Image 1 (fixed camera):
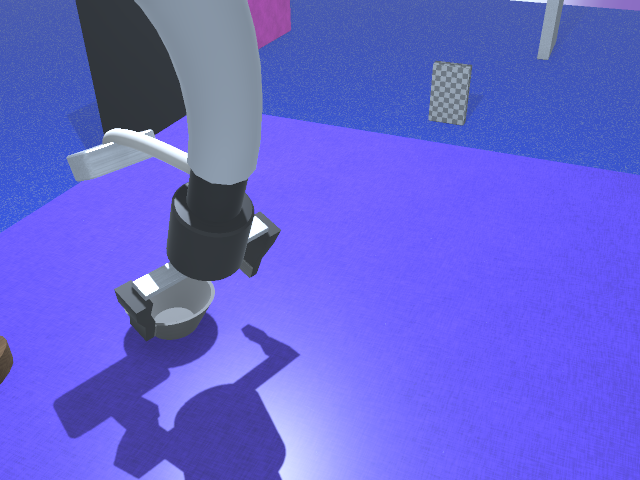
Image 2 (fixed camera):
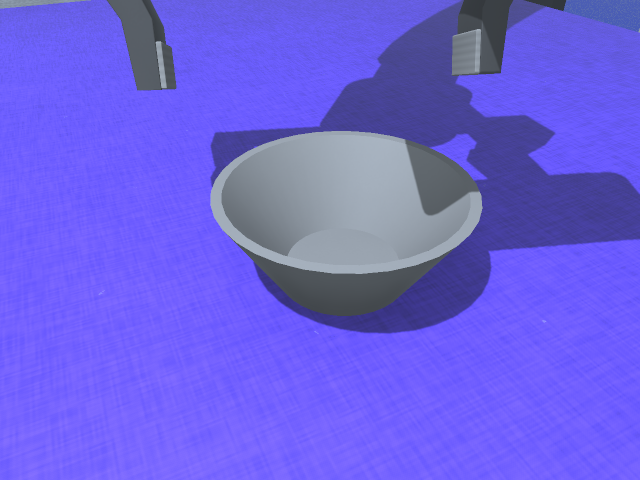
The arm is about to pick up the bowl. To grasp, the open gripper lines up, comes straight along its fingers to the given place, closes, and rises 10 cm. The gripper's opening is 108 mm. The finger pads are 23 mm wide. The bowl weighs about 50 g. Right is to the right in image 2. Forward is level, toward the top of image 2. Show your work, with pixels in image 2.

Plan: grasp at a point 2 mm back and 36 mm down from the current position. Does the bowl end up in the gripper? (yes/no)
Open fingertips: (186, 180) and (448, 163)
Their height above the table: 18 mm
Way in: clear.
The fingers overlap it by 16 mm from their tips.
They meet a corner or a slope.
That's too steep for friction to hold.
Answer: no
